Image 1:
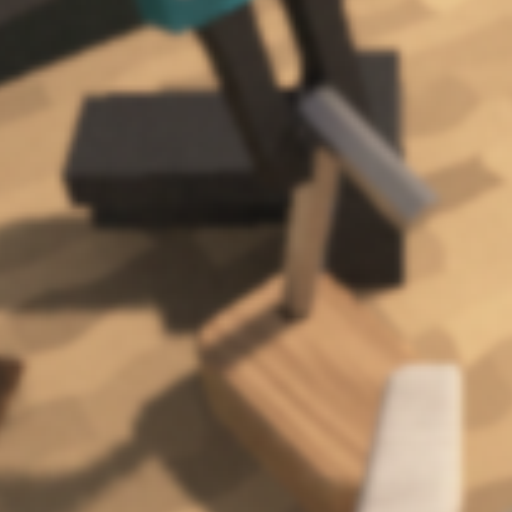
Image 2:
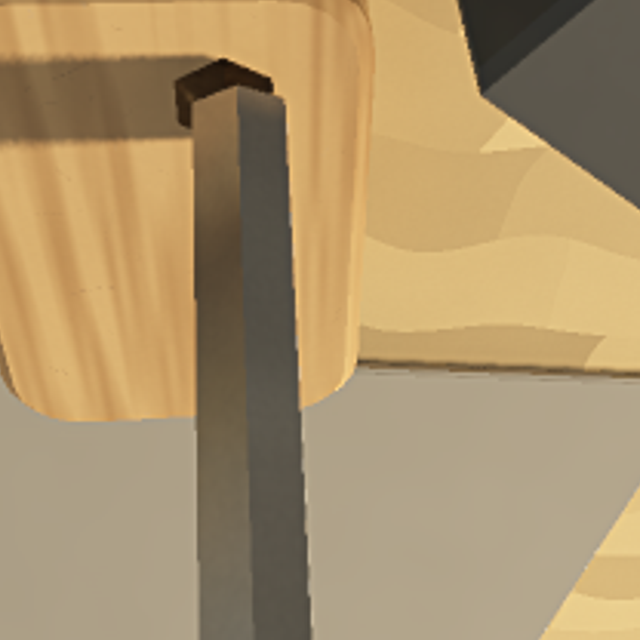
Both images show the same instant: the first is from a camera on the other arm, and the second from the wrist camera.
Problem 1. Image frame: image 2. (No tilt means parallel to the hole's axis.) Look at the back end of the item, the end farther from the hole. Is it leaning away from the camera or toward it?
Away
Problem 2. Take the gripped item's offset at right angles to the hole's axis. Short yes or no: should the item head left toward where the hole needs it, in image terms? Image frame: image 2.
Yes
